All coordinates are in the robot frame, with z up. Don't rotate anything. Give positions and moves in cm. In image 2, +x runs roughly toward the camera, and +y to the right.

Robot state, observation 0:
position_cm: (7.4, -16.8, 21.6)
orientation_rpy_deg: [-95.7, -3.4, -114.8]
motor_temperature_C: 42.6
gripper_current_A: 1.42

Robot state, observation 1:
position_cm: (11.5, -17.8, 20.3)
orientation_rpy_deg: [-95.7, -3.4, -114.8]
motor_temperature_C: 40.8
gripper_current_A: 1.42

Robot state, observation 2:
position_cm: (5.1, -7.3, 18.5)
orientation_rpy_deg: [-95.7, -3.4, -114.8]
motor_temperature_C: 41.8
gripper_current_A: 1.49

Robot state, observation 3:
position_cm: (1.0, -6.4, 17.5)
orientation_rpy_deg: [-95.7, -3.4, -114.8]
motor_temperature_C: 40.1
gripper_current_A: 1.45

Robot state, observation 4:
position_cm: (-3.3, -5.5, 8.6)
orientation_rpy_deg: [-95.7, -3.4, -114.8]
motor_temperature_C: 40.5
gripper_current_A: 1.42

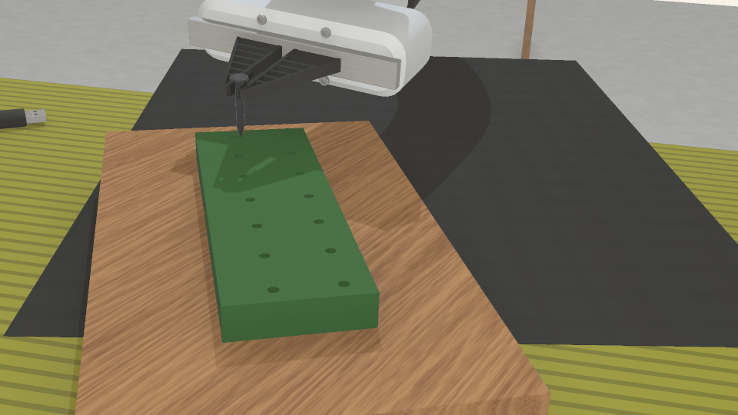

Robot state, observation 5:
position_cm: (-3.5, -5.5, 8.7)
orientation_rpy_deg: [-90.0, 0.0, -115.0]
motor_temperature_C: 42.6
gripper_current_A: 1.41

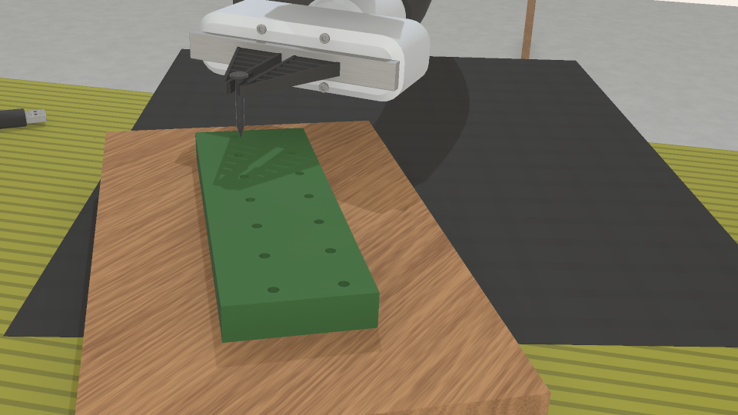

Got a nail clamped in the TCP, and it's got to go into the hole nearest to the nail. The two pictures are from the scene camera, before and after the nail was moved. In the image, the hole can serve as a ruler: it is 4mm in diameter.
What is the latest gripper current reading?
1.41 A

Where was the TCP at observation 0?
(7.4, -16.8, 21.6)

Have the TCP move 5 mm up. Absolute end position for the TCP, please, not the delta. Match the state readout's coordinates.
(-3.5, -5.5, 9.2)
